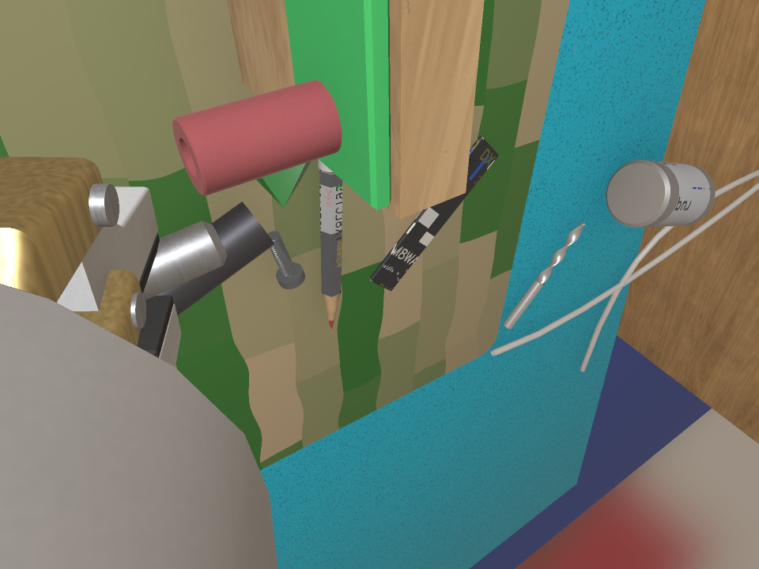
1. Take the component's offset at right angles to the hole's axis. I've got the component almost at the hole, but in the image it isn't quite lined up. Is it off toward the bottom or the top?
bottom
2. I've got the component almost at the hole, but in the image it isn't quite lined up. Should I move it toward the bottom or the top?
top
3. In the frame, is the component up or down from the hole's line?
It's down from the line in the frame.
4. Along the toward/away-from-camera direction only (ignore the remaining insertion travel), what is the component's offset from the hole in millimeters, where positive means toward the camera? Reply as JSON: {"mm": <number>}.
{"mm": 24}
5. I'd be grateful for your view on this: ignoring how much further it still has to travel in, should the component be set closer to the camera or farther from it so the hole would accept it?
farther
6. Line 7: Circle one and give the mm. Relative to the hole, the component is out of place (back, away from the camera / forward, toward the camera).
Forward, toward the camera, 24 mm
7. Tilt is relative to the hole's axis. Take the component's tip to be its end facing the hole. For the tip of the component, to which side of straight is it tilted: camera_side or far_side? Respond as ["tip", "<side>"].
["tip", "camera_side"]
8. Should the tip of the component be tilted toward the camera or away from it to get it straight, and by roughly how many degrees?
Away from the camera, 7.6°
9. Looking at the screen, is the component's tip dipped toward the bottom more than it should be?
No
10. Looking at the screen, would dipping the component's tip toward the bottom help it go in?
Yes
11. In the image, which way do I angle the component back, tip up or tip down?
Tip down
